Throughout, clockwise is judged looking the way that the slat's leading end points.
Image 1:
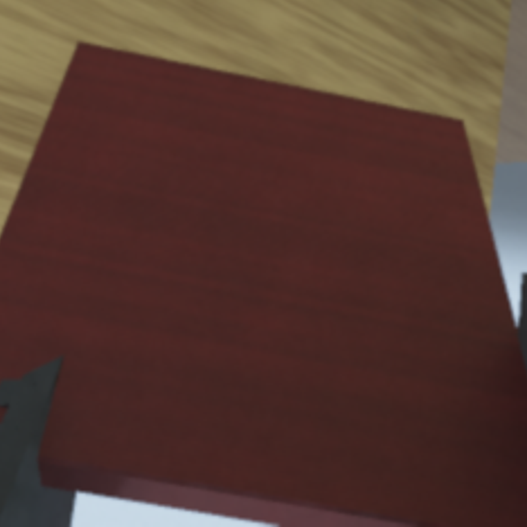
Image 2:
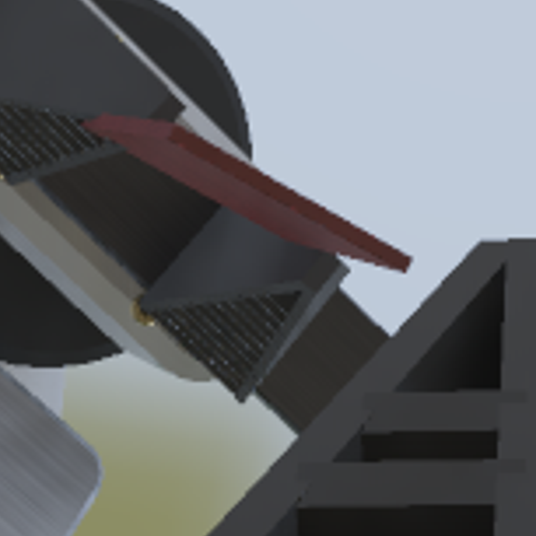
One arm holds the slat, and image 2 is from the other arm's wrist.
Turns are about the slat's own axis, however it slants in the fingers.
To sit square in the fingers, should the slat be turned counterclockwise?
yes

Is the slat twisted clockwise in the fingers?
yes
